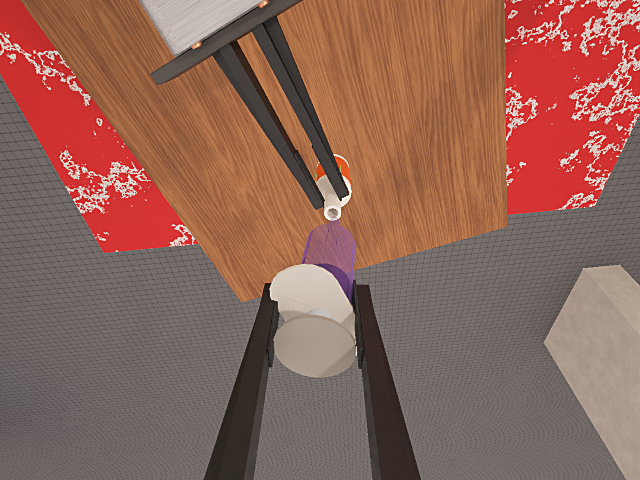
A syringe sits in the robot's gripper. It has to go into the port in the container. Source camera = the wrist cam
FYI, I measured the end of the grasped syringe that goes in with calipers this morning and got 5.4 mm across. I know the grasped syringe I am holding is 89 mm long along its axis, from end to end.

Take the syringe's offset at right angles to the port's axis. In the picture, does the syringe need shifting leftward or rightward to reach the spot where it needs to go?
It needs shifting leftward.
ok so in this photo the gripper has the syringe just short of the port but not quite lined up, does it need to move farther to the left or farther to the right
farther to the left
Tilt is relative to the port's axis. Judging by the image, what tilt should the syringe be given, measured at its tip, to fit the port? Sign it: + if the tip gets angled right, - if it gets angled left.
-5°
